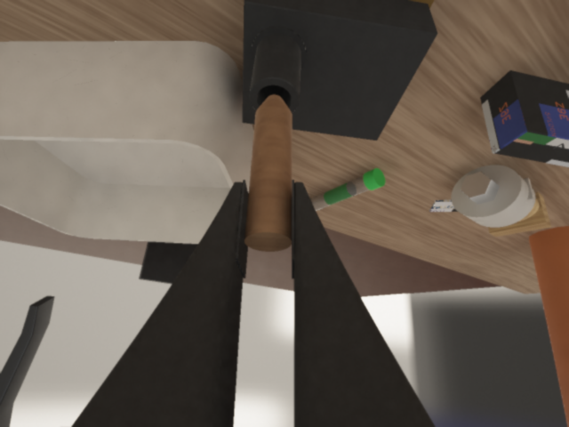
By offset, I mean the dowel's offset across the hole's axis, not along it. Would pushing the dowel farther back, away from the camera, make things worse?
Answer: No

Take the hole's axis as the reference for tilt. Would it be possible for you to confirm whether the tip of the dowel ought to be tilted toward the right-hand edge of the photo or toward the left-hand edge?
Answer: It ought to be tilted toward the right-hand edge.

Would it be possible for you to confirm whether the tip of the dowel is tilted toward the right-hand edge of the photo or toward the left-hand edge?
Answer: It is tilted toward the left-hand edge.
